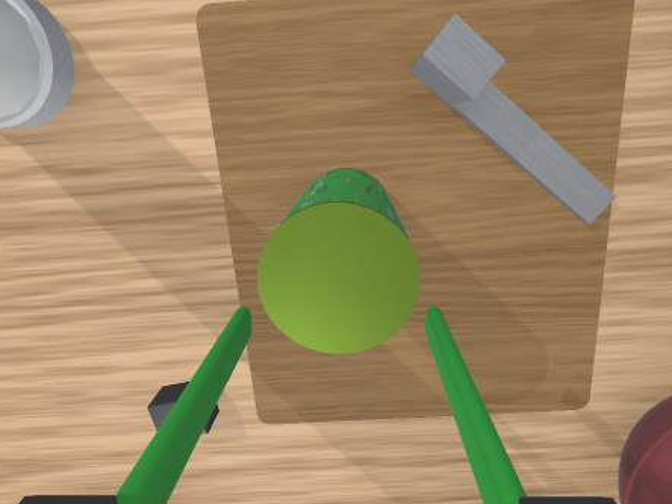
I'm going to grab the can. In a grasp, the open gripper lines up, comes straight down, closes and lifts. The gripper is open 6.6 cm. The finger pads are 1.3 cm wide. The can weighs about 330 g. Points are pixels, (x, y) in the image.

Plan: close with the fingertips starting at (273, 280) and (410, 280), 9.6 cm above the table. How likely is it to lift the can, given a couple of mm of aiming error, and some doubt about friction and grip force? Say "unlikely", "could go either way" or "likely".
could go either way
